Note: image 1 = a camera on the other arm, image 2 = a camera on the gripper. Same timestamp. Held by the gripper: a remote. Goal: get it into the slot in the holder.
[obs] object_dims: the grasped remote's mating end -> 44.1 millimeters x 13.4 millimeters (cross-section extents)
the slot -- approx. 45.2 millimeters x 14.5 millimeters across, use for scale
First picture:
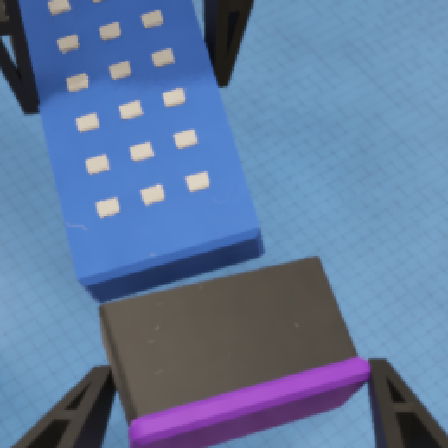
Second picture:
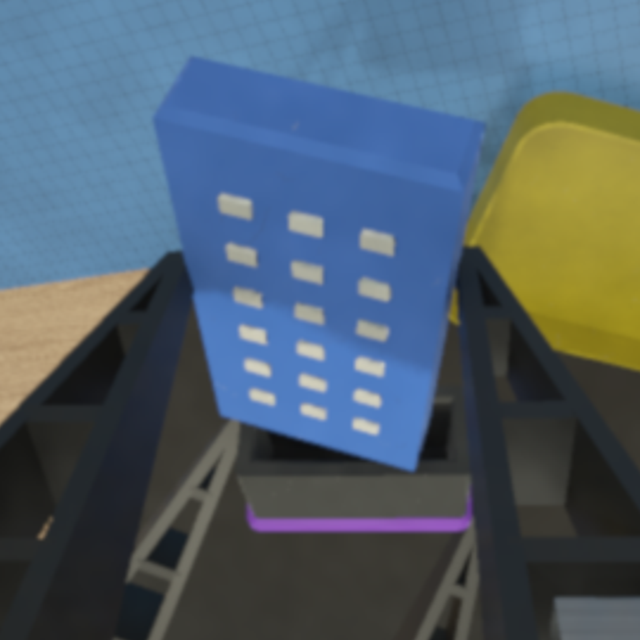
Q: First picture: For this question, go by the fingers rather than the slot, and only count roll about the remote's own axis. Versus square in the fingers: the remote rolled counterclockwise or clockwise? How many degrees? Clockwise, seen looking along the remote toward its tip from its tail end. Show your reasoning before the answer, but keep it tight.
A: Across its tip, its midline runs from (94, 295) to (258, 247)
Square in the fingers, that would run from (89, 284) to (257, 259)
So it's rolled about 16° clockwise
So: clockwise, 16°
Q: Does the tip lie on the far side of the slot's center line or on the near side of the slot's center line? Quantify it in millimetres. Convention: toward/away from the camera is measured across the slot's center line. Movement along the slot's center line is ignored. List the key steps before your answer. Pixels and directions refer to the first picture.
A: The first picture: tip at (176, 271), slot at (209, 300)
The second picture: tip at (325, 419), slot at (353, 429)
Let g be the gap along the axis, d the offset away from the first picture's camera, and s the offset to the right in the first picture
s ≈ -5.3 mm
In the first picture it looks 9.1 mm out along the axis: 0.92 g - 0.39 d - 0.01 s = 9.1
In the second picture it looks 3.1 mm out along the axis: 0.44 g + 0.84 d - 0.32 s = 3.1
Solving: g = 8.6 mm, d = -2.8 mm
So: near side, 2.8 mm
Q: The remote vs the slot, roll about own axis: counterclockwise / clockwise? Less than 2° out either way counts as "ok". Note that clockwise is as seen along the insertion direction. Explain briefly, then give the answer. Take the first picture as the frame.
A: Across its tip, its midline runs from (94, 295) to (258, 247)
Matched to the slot, that would run from (89, 284) to (257, 259)
So it's rolled about 16° clockwise
So: clockwise
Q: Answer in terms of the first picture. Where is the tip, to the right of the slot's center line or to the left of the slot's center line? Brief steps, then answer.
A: Tip at (176, 271), slot at (209, 300)
Gap along the axis ≈ 8.7 mm
Pushed straight in, it lands at (187, 303)
Its miss has a component of 22.0 px left
Scale that way ≈ 4.17 px/mm
Offset = 22.0 / 4.17 = 5.3 mm
So: left
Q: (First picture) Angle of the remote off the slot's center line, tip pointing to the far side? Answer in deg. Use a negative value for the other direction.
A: -1
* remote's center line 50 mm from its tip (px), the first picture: (130, 99)
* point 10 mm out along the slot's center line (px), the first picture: (196, 264)
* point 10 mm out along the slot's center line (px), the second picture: (351, 410)
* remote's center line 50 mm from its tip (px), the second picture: (322, 291)
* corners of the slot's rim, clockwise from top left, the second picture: (258, 402), (450, 400), (453, 458), (253, 459)
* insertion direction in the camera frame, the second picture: [0.05, 0.57, 0.82]
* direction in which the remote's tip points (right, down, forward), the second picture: [-0.02, 0.57, 0.82]
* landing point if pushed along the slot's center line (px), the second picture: (328, 435)
